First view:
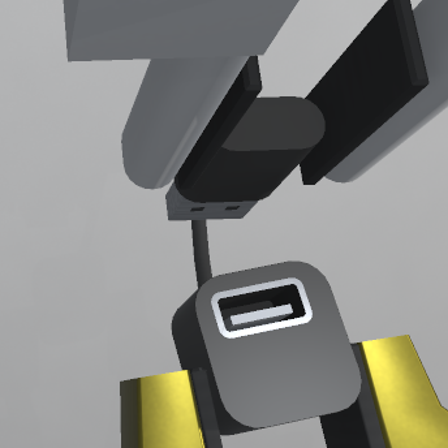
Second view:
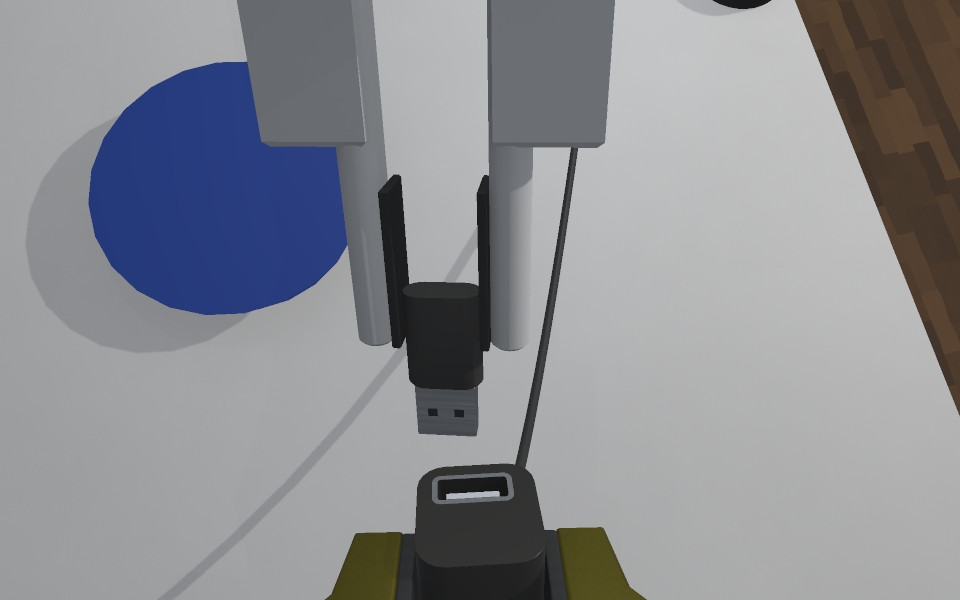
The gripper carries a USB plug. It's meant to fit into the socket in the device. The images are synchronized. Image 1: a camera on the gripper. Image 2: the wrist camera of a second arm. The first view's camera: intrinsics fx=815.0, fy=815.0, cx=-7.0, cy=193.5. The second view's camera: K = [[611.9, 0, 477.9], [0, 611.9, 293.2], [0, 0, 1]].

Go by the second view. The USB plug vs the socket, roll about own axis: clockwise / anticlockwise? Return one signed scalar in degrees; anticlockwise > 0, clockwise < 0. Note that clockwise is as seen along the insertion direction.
-9
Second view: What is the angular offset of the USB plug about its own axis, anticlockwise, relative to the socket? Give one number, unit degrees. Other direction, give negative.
-9
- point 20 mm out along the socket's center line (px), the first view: (308, 275)
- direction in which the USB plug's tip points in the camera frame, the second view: [0.02, 0.91, 0.42]
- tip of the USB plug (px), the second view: (448, 429)
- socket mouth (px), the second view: (472, 488)
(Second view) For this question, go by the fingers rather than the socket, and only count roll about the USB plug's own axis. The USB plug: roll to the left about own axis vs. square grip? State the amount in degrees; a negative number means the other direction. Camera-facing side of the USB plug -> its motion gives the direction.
0
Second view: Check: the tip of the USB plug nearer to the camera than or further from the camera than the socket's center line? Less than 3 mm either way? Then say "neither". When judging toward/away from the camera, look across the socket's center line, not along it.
further
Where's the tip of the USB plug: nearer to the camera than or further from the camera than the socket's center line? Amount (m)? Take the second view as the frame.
further, 0.0174 m
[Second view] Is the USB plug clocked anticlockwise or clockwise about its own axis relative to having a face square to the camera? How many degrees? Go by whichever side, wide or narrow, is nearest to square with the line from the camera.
clockwise, 10°
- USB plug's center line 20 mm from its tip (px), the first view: (239, 159)
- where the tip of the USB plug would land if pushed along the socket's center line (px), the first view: (203, 207)
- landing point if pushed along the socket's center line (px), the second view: (448, 429)
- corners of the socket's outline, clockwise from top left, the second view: (437, 480), (506, 476), (509, 496), (437, 500)
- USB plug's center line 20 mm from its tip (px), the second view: (444, 344)
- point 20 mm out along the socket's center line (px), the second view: (469, 395)
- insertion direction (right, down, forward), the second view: [0.02, 0.91, 0.42]
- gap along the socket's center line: 0.0001 m
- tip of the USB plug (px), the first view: (203, 206)
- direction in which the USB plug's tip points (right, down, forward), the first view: [0.00, 0.34, 0.94]
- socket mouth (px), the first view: (261, 307)
